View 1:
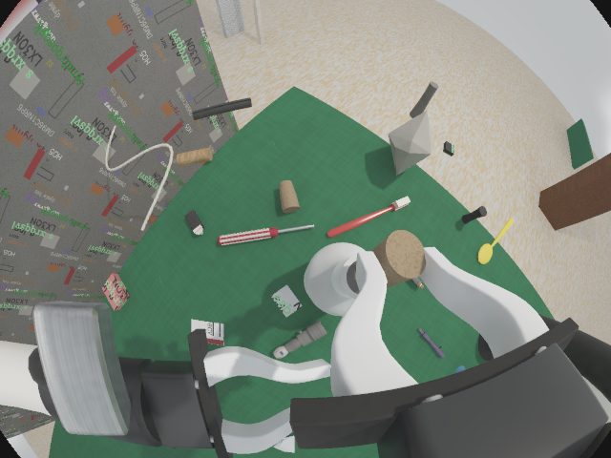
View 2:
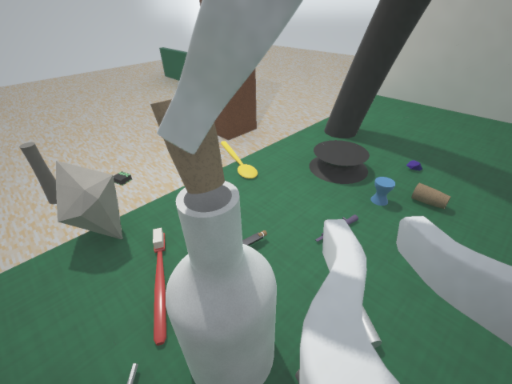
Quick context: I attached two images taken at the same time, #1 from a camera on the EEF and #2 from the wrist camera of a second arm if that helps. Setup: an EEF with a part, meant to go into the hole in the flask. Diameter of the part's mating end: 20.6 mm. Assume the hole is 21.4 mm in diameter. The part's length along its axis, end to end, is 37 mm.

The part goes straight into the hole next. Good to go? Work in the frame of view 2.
Not yet. Tilt the part's back end 8 degrees right and 15 degrees toward the camera, pivoting on its tip. Then slide it straight in.
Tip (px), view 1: [367, 276]
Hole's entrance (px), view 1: [364, 276]
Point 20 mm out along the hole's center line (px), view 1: [375, 275]
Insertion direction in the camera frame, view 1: [-0.03, 0.23, 0.97]
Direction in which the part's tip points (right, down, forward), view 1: [-0.22, 0.43, 0.87]
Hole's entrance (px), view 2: [207, 196]
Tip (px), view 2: [206, 185]
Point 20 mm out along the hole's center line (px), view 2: [201, 157]
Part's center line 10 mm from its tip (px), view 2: [199, 163]
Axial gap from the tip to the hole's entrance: 5.9 mm
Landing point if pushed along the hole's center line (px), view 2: [207, 196]
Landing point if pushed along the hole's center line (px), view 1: [364, 276]

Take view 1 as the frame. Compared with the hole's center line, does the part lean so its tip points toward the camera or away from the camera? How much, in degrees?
Toward, 13 degrees

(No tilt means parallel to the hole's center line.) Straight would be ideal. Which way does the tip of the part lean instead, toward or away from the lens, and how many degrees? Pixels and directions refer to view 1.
Toward the lens, 13°

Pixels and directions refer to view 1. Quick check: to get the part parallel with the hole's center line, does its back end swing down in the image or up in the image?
Down

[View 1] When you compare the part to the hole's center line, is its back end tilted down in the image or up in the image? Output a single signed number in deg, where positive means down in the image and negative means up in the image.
-11
